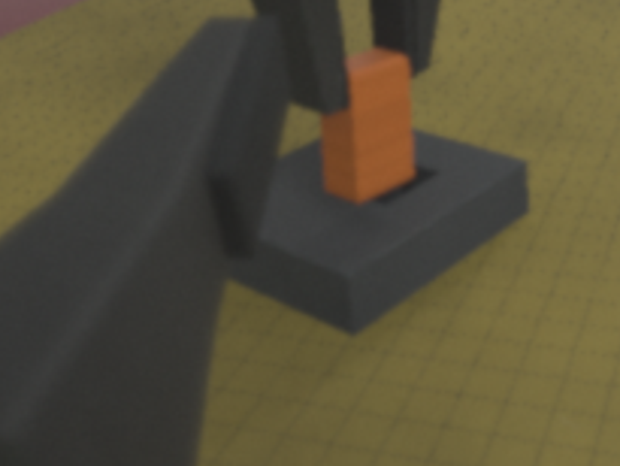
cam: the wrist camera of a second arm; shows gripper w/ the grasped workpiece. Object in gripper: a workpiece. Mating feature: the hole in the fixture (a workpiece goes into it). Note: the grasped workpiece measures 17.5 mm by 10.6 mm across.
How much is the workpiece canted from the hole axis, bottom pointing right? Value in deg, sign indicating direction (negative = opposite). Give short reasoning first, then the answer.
Bottom at (370, 187)
30 mm back along its center line: (363, 61)
If it were straight, that would be at (360, 63)
The difference has a component of 3.1 px right
At about 4.64 px/mm, that's 3.1 / 4.64 = 0.7 mm
Its rear end leans asin(0.7 / 30) = 1° that way, so its bottom points left
=> -1

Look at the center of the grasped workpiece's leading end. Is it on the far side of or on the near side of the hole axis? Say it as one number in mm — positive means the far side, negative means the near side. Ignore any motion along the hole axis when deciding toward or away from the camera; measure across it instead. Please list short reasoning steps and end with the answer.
Bottom at (370, 187), hole at (393, 180)
Gap along the axis ≈ 5.4 mm
Pushed straight in, it lands at (372, 209)
Its miss has a component of 26.3 px to the near side
Scale that way ≈ 1.95 px/mm
Offset = 26.3 / 1.95 = 13.5 mm
=> -13.5

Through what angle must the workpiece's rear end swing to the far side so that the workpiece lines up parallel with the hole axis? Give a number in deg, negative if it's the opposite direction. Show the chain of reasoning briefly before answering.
If it were straight, the workpiece would be seen about 63° from end-on
It's seen about 65° from end-on
Its rear end leans 65 - 63 = 2° to the far side, so its bottom points to the near side
=> -2

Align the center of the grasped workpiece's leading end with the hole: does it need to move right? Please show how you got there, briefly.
Bottom at (370, 187), hole at (393, 180)
Gap along the axis ≈ 5.4 mm
Pushed straight in, it lands at (372, 209)
Its miss has a component of 23.0 px left
Scale that way ≈ 4.29 px/mm
Offset = 23.0 / 4.29 = 5.4 mm
=> yes

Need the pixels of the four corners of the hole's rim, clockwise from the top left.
(344, 190), (400, 159), (440, 171), (385, 204)

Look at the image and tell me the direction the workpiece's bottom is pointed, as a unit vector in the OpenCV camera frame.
[0.02, 0.95, 0.30]

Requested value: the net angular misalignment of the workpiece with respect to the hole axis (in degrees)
2
